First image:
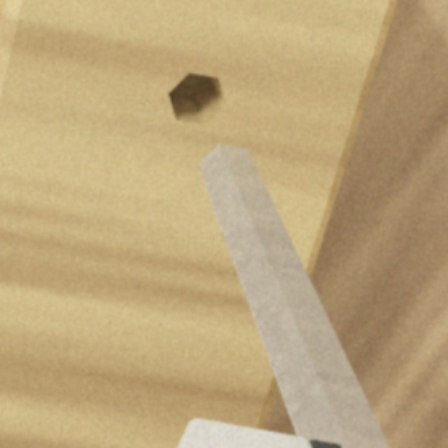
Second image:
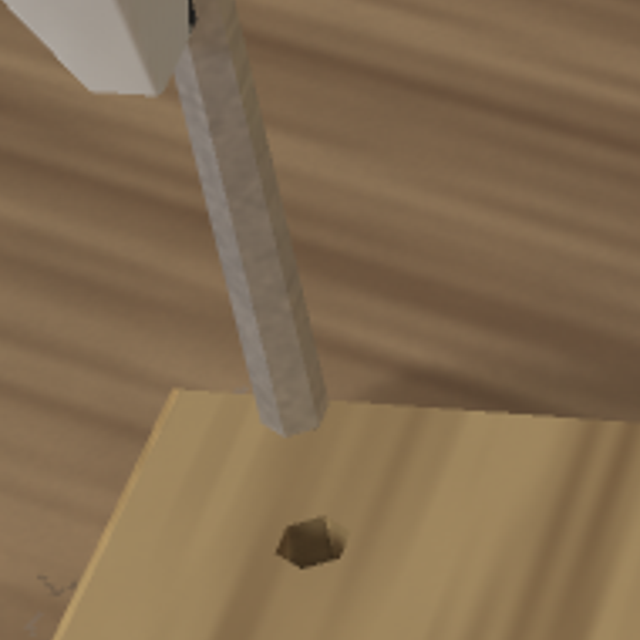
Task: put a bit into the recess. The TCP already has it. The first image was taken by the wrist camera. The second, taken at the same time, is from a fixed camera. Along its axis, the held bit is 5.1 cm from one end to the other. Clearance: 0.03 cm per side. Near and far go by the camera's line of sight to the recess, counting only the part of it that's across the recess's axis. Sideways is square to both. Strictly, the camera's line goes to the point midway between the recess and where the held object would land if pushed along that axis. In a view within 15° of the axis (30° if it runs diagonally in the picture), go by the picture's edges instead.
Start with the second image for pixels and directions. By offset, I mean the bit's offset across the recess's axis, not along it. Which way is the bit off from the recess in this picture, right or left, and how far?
Right, 0.6 mm

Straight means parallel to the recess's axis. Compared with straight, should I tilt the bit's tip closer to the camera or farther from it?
Closer to the camera.
